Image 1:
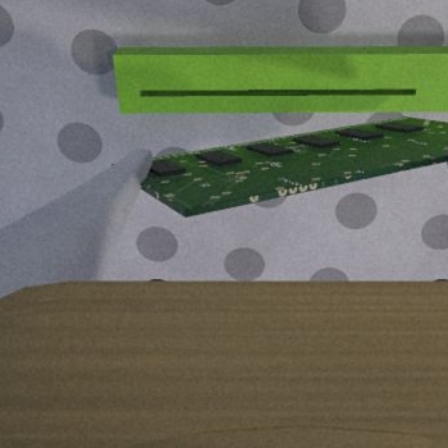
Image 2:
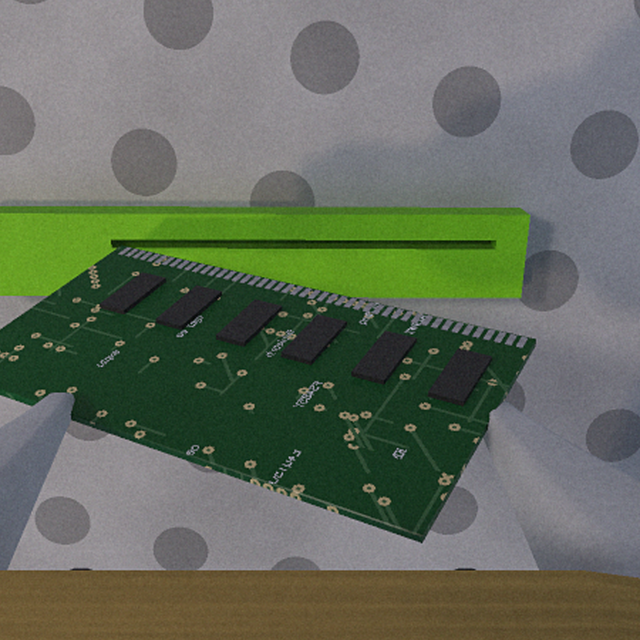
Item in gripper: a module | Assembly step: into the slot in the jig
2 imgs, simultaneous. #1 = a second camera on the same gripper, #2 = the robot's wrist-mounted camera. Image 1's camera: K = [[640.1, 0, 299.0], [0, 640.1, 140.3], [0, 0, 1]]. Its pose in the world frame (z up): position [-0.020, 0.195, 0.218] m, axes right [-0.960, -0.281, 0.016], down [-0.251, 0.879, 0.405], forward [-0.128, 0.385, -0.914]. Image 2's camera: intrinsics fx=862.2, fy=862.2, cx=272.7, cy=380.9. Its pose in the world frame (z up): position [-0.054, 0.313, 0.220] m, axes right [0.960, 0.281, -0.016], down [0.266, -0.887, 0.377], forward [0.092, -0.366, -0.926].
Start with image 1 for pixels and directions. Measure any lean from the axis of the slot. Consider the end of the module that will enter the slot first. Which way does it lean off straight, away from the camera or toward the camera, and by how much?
Away from the camera, 18°

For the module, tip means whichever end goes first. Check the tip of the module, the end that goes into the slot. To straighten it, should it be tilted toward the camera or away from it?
Toward the camera

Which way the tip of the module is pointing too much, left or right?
It points too much to the left.

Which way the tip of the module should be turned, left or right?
It should be turned to the right.
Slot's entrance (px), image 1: [278, 92]
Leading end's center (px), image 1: [276, 140]
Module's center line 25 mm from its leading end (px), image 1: [323, 151]
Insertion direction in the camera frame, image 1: [-0.02, -0.41, 0.91]
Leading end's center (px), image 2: [305, 289]
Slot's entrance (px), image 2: [303, 244]
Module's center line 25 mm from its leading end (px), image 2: [240, 352]
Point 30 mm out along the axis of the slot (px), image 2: [305, 276]
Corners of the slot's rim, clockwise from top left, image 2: [118, 239], [489, 240], [488, 249], [118, 248]
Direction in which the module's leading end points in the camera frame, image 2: [0.50, -0.54, 0.68]
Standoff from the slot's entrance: 40.3 mm
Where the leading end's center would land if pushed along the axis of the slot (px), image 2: [302, 244]
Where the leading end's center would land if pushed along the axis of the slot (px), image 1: [278, 92]
